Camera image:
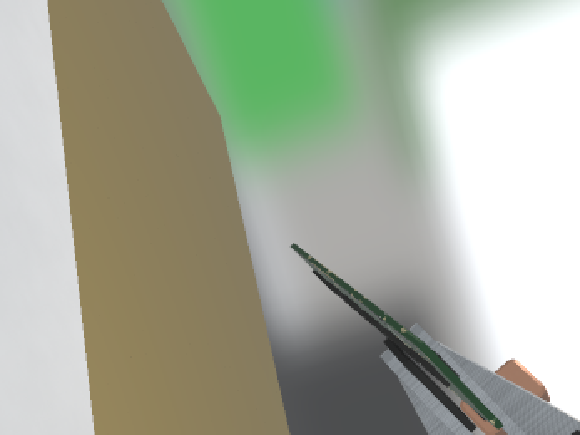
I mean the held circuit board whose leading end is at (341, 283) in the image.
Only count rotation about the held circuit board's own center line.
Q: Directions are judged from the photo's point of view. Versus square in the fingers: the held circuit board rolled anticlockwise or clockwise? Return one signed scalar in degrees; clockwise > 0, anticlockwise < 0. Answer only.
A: -4
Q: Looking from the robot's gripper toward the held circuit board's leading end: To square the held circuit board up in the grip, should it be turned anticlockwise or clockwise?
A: anticlockwise
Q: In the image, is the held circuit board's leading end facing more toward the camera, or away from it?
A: toward
